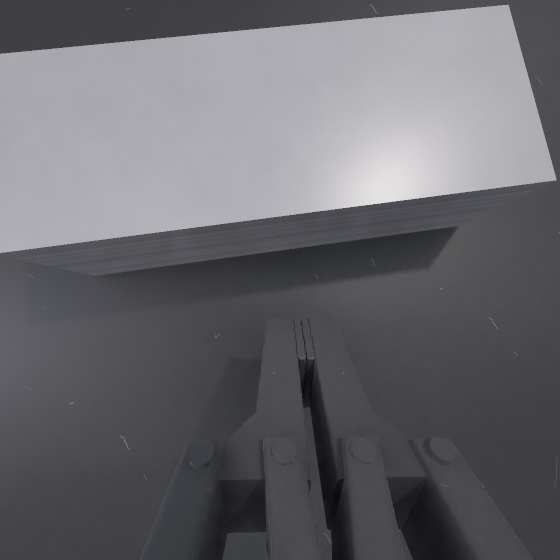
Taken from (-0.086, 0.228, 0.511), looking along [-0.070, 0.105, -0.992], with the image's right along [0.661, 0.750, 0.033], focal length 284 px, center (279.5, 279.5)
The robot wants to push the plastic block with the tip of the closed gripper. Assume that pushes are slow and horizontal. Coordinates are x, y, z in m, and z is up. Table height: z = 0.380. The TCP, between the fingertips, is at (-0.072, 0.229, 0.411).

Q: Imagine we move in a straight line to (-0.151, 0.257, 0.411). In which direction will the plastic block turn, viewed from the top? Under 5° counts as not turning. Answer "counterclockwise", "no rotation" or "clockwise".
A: clockwise

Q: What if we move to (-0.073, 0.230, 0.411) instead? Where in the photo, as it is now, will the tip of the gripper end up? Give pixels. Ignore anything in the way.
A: (300, 340)

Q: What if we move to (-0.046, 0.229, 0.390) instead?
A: (336, 386)

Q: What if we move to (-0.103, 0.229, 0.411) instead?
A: (242, 277)
